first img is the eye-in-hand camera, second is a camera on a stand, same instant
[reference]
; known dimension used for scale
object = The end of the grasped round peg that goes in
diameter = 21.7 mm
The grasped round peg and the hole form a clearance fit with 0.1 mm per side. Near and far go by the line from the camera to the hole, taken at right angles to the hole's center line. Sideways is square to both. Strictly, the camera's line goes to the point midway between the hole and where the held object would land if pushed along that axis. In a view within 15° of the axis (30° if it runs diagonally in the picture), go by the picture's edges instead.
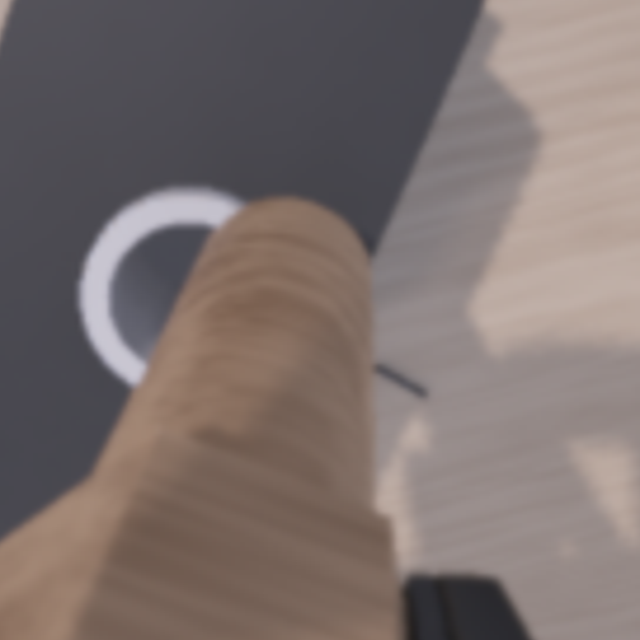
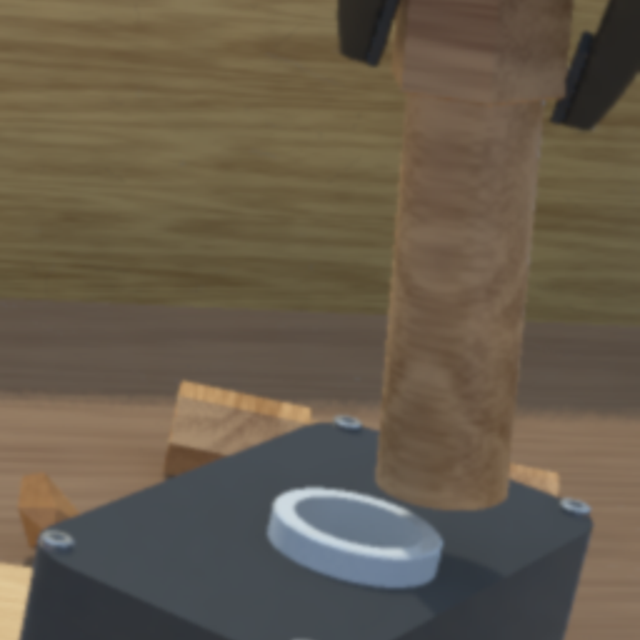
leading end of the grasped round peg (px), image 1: (284, 282)
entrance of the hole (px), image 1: (189, 301)
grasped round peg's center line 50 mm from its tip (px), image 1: (242, 471)
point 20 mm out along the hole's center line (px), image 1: (186, 349)
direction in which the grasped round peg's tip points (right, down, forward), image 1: [0.23, -0.46, 0.86]
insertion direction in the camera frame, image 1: [0.10, -0.42, 0.90]
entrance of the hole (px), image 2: (357, 521)
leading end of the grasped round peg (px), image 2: (441, 485)
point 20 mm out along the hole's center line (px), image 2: (382, 415)
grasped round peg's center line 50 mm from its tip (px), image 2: (465, 210)
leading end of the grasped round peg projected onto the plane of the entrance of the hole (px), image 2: (430, 530)
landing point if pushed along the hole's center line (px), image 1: (280, 265)
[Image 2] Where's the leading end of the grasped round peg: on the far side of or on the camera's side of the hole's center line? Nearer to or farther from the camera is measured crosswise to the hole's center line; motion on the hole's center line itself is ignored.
far side
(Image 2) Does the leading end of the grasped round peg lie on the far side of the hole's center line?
yes
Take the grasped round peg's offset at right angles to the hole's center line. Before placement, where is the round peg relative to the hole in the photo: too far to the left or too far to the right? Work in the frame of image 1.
It's too far to the right.
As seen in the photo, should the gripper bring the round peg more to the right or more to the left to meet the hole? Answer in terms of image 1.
It should bring it more to the left.
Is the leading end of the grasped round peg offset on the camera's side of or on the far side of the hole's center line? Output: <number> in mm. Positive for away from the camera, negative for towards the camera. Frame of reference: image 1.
-4.0
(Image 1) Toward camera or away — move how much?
4.0 mm away from the camera.
